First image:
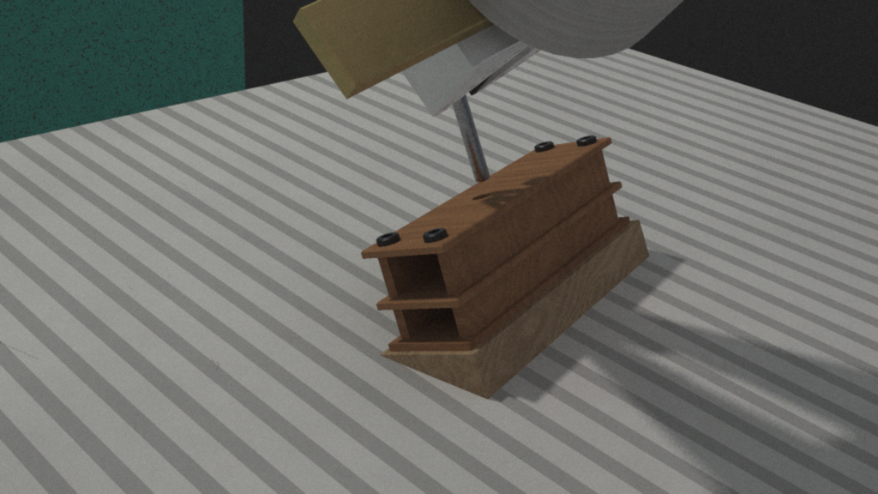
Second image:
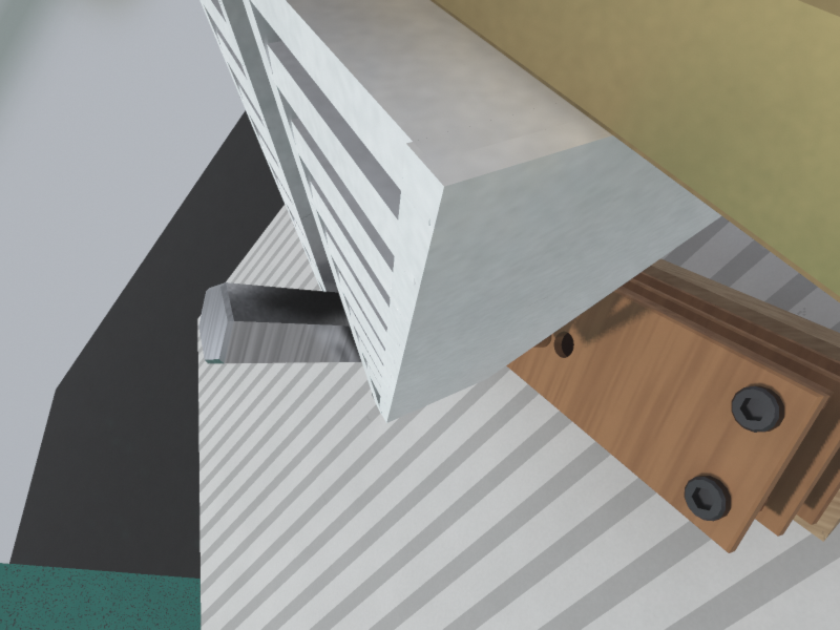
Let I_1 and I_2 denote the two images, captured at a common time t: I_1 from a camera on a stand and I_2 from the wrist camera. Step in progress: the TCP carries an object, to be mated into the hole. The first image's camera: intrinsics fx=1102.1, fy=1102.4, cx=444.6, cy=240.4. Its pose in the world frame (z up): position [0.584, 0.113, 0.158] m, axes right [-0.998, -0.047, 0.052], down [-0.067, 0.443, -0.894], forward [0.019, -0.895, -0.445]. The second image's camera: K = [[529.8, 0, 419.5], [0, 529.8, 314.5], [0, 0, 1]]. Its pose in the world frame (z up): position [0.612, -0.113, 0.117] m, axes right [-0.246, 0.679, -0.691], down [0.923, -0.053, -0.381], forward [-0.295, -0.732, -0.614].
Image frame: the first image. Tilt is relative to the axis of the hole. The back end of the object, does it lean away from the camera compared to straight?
No

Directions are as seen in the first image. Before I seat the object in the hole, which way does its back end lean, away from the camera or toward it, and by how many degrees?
Toward the camera, by 8 degrees.

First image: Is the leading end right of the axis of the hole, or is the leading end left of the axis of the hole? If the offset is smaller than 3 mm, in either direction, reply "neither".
neither

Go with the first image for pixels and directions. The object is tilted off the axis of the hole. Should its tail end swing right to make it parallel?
Yes

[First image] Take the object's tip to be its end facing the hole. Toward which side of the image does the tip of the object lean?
Right

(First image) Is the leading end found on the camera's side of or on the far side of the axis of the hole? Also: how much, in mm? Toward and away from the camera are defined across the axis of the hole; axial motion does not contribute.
Far side, 0.8 mm

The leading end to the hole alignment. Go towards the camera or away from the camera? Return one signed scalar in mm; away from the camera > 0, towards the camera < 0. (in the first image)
-0.8

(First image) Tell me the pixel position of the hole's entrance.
[481, 196]

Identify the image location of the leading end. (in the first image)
[482, 179]

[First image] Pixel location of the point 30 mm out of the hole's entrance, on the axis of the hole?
[453, 93]

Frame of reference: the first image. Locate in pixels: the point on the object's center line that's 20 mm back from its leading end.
[463, 113]

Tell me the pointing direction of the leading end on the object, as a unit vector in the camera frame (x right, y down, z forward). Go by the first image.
[0.28, 0.88, 0.38]

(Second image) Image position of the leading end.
[543, 336]

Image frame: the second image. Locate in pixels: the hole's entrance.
[563, 344]

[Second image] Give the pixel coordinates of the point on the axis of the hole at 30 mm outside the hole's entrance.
[436, 340]

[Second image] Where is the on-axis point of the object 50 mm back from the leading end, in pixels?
[312, 327]

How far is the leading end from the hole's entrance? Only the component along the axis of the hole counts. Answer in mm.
4.6 mm

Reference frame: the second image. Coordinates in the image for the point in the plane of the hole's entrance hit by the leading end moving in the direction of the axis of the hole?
[559, 336]

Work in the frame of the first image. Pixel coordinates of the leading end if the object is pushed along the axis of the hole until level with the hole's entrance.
[486, 194]

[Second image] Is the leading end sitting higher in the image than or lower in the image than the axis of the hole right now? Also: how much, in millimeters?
Higher, 1.5 mm

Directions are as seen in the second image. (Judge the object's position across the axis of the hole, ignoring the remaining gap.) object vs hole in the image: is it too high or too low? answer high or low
high
